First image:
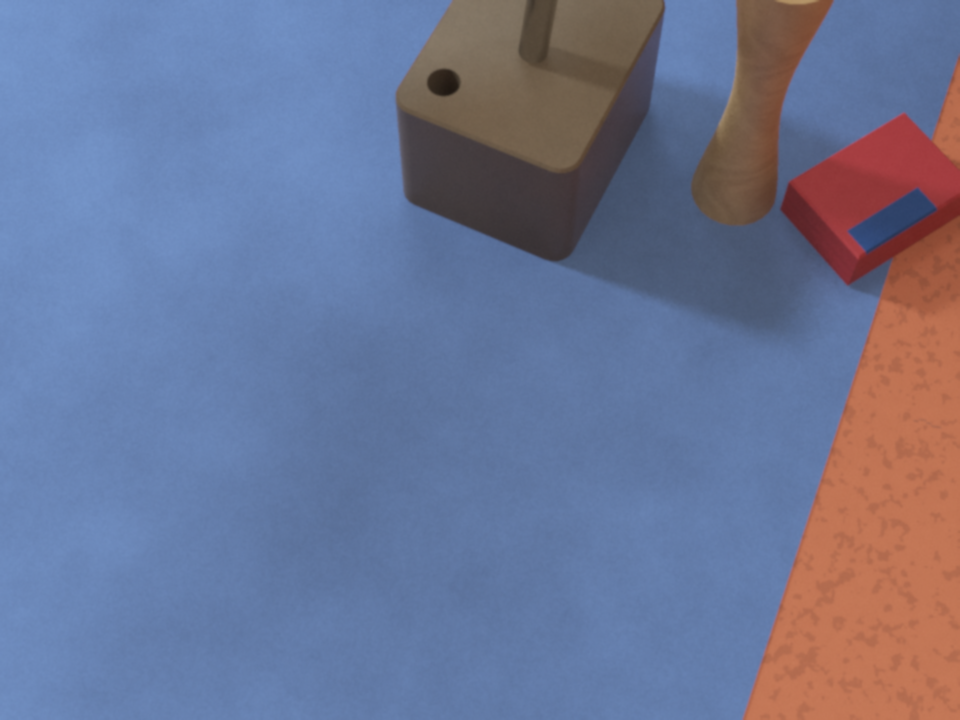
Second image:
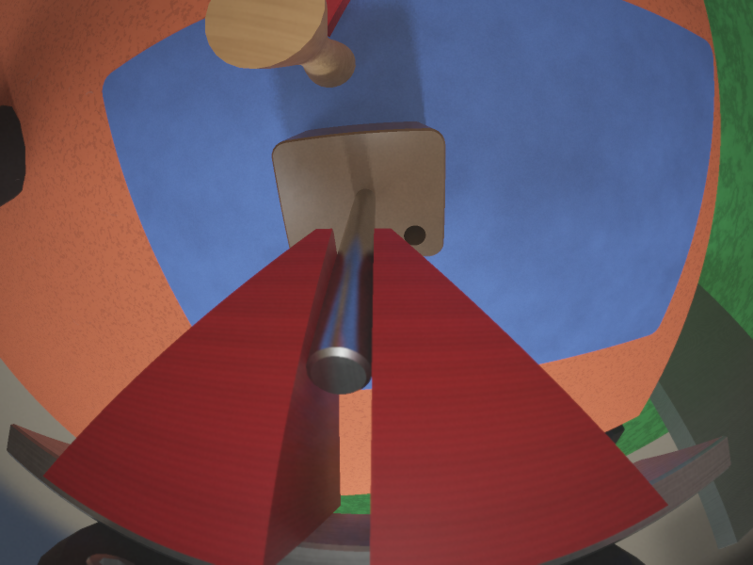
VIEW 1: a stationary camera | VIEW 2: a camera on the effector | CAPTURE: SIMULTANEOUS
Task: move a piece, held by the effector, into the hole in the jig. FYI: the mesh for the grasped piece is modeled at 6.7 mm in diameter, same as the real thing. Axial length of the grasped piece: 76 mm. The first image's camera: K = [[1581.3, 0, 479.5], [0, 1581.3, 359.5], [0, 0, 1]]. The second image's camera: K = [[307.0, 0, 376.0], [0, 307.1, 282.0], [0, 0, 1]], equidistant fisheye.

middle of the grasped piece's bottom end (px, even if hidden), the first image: (532, 52)
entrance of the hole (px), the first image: (443, 82)
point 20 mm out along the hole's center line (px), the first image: (441, 25)
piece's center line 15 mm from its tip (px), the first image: (540, 11)
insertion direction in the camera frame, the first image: [0.00, 0.45, 0.89]
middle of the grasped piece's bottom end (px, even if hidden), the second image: (365, 198)
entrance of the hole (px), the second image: (414, 235)
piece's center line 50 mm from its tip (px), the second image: (354, 263)
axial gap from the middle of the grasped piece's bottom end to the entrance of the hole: 0.4 mm
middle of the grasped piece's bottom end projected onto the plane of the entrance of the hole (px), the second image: (365, 198)
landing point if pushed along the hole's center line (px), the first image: (532, 53)
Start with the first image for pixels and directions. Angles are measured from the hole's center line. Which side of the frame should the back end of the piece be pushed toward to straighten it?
Left
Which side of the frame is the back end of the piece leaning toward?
Right
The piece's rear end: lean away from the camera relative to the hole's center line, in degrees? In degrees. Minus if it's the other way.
-2
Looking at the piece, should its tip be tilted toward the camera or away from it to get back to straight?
toward
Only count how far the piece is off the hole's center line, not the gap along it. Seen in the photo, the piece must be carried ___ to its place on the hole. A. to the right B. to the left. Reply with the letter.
B
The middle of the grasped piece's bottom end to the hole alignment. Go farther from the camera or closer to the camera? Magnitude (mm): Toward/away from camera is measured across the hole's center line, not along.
closer, 7.9 mm
